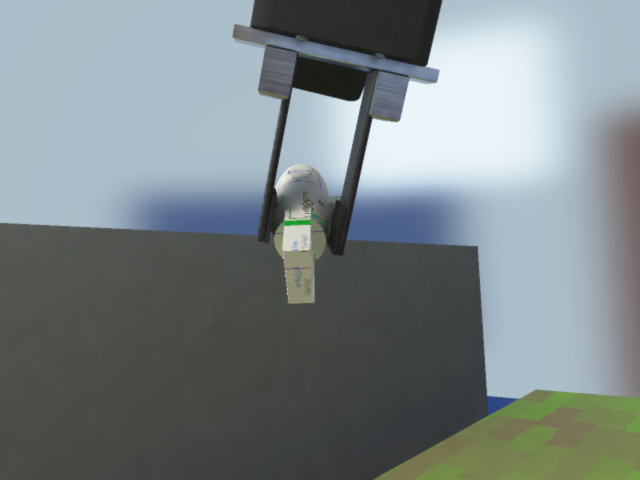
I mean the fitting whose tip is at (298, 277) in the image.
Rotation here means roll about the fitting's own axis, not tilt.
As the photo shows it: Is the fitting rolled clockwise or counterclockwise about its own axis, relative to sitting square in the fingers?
Counterclockwise

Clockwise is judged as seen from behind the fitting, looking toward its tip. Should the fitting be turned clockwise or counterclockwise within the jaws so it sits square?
Counterclockwise

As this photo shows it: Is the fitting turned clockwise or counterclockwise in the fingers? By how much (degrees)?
Counterclockwise, 16°

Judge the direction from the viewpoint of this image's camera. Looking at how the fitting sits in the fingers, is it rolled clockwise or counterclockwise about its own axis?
Counterclockwise
